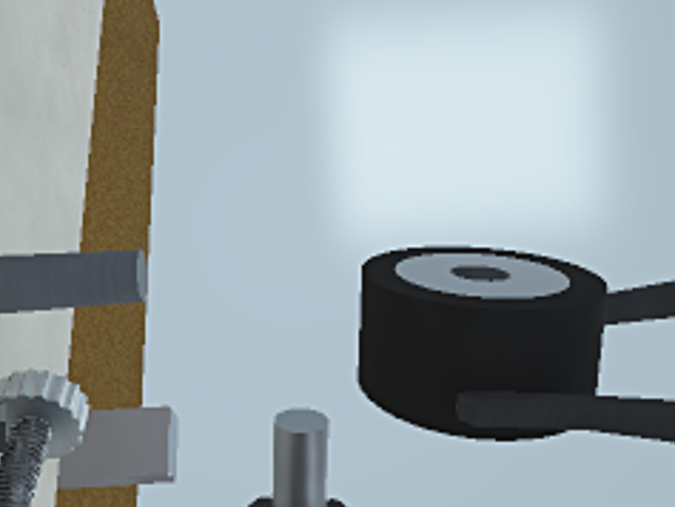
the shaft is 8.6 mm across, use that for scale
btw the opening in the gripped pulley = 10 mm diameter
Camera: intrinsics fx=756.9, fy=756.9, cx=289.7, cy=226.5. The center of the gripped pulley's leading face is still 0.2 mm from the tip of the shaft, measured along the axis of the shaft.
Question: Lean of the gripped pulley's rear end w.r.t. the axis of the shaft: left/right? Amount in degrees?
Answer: Left, 0.3°
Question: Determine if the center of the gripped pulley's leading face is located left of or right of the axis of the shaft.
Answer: Right
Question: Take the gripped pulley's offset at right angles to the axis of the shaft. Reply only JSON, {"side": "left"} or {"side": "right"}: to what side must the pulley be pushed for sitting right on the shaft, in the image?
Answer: {"side": "left"}
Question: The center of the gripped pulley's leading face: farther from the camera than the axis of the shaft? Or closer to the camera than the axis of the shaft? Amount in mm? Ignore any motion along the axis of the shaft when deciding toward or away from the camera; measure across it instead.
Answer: Farther, 17.6 mm
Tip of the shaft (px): x=301, y=420
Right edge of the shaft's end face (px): x=328, y=422
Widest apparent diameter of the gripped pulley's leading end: 239 px
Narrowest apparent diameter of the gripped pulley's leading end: 91 px
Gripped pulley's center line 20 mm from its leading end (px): x=480, y=277
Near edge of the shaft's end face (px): x=297, y=432
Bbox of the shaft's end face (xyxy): [274, 408, 328, 433]
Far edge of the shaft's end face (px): x=305, y=408
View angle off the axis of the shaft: 64.0°
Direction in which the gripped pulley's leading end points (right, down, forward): [-0.02, 0.98, 0.20]
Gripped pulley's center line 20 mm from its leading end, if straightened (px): x=480, y=277
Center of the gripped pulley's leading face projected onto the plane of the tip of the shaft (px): x=472, y=389
